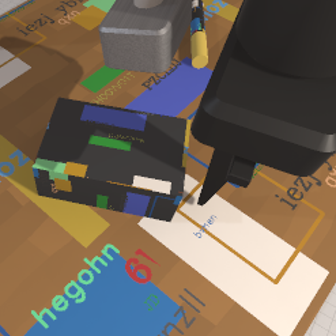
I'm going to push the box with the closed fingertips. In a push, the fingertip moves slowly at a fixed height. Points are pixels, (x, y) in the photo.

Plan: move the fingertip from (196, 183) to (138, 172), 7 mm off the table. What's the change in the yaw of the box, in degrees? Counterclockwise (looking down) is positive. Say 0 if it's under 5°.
0
